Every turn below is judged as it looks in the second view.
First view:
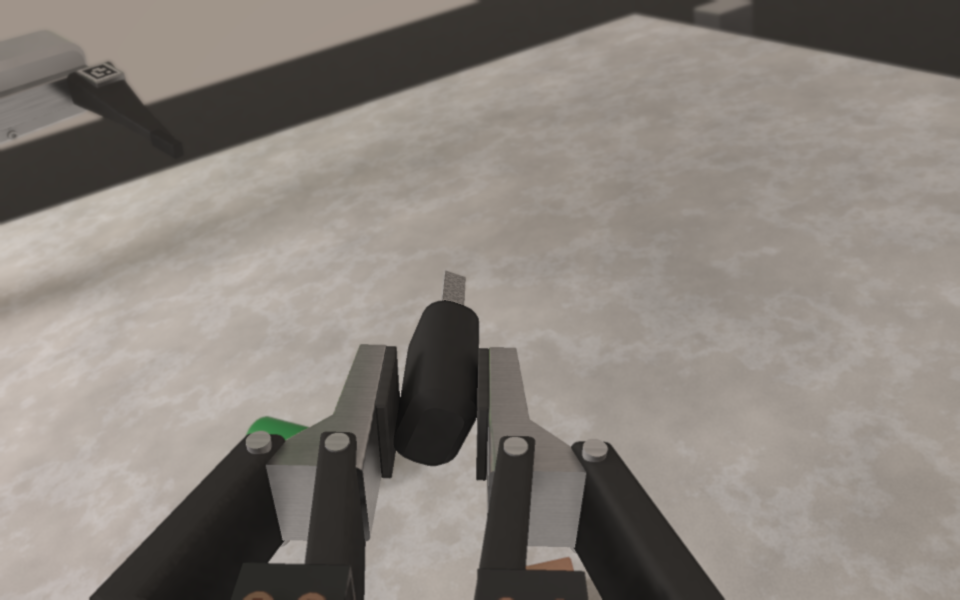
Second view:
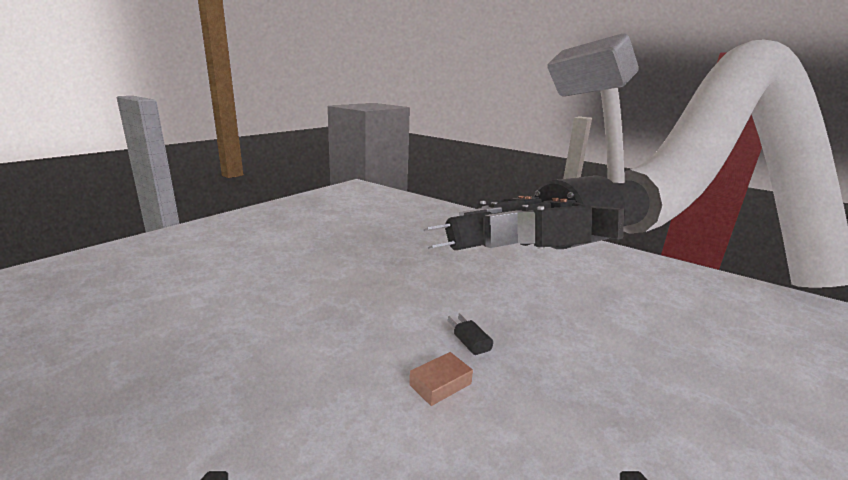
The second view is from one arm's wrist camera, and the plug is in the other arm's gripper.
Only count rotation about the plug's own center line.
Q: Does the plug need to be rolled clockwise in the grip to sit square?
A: yes
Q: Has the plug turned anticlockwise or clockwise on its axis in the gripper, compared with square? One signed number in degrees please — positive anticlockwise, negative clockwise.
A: +20
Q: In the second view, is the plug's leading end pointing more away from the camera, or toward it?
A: toward
